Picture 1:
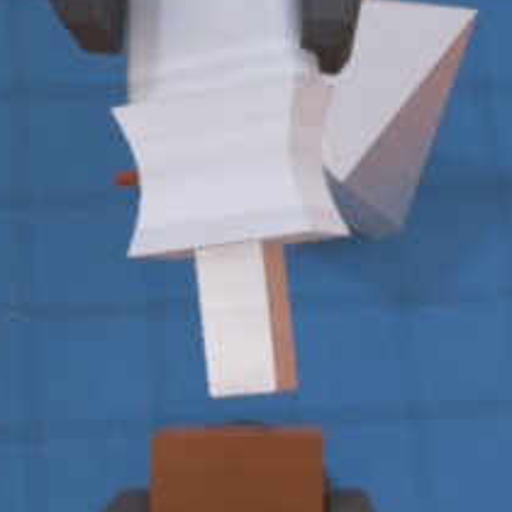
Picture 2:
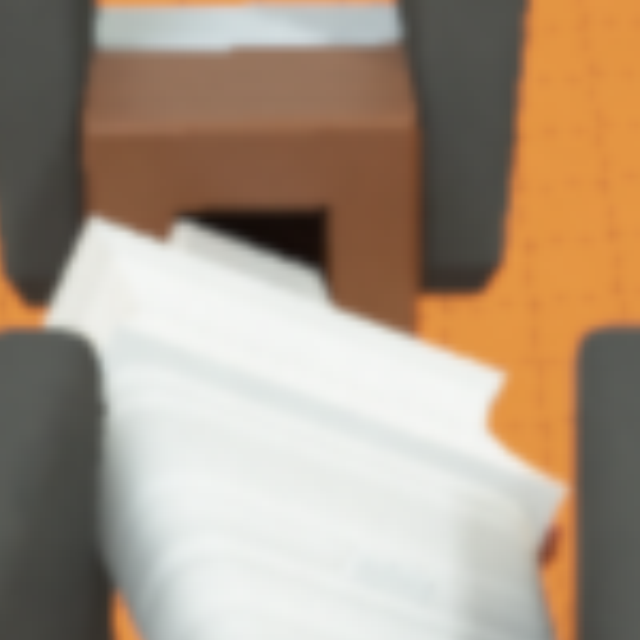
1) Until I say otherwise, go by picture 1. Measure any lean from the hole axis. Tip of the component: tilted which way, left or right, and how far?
5.9° to the right

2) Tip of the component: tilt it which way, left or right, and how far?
5.9° to the left

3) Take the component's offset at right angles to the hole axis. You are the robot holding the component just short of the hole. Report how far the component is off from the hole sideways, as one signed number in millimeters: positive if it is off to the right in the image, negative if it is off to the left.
+1.2 mm

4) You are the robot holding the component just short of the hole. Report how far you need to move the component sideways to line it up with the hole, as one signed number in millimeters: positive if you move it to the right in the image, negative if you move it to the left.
-1.2 mm
